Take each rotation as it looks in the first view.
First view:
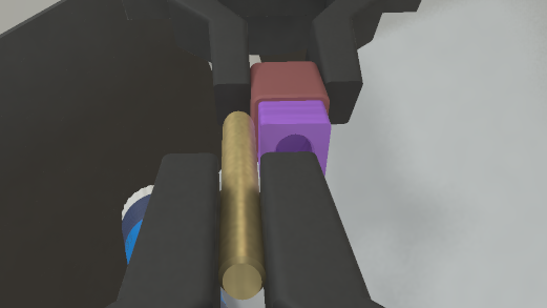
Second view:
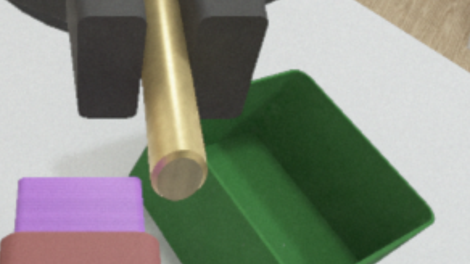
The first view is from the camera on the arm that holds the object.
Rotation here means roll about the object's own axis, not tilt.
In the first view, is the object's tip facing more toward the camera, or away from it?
Away
